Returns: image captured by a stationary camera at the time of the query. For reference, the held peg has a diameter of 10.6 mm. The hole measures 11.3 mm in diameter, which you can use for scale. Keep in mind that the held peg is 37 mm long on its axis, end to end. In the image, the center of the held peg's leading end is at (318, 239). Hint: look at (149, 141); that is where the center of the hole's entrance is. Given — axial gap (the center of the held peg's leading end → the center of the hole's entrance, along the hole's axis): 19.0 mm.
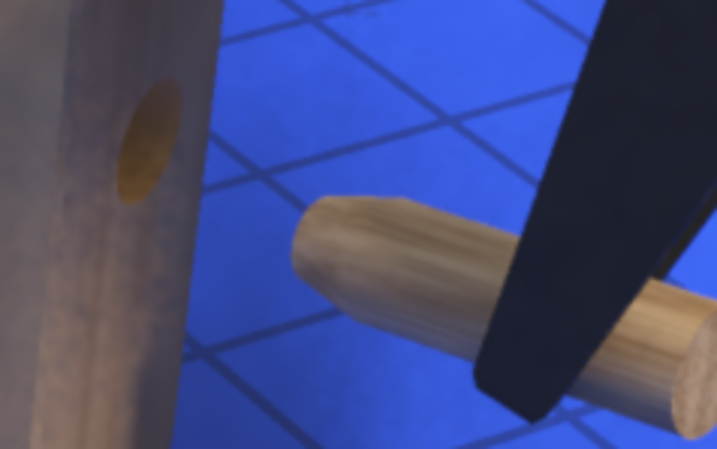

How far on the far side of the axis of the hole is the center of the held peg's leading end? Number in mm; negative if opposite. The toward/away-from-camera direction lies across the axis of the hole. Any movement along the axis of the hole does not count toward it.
-5
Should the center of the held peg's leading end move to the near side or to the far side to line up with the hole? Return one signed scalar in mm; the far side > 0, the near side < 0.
5
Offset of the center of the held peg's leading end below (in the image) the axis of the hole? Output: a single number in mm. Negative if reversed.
3
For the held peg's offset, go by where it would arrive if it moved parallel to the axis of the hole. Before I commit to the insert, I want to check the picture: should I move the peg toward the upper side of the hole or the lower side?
Move it toward the upper side in the picture.
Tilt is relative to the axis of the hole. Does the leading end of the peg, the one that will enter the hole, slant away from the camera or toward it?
away
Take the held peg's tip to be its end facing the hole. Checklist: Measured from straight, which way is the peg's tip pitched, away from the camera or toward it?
The tip is pitched 13° away from the camera.
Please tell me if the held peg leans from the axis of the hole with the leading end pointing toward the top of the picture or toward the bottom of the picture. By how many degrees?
down, 1°
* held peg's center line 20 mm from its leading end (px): (522, 308)
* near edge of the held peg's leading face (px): (295, 231)
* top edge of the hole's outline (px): (172, 78)
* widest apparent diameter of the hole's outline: 134 px
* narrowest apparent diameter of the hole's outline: 50 px
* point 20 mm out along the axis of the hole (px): (361, 216)
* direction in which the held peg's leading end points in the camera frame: [-0.72, -0.33, 0.60]
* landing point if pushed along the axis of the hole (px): (115, 167)
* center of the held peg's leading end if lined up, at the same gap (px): (351, 212)
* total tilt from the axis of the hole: 13°
